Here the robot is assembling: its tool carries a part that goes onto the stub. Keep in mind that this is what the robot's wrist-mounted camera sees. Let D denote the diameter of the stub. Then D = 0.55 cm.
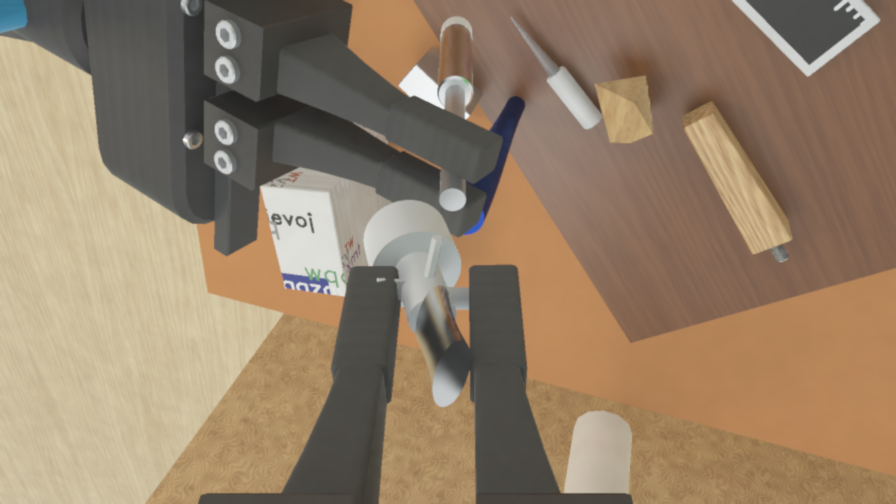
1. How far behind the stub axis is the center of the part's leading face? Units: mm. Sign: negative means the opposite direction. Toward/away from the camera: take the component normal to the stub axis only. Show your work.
Leading end at [405, 236], stub at [452, 199]
Gap along the axis ≈ 8.8 mm
Pushed straight on, it lands at [408, 212]
Its miss has a component of 16.1 px away from the viewer
Scale that way ≈ 4.02 px/mm
Offset = 16.1 / 4.02 = 4.0 mm
=> 4.0

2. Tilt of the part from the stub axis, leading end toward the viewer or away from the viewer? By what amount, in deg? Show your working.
If it were straight, the part would be seen about 36° from end-on
It's seen about 32° from end-on
Its back end leans 36 - 32 = 4° toward the viewer, so its leading end points away from the viewer
=> 4° away
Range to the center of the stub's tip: 14.2 cm
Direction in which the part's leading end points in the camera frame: [-0.22, -0.52, 0.82]
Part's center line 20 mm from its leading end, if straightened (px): [397, 302]
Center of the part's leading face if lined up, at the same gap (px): [451, 223]
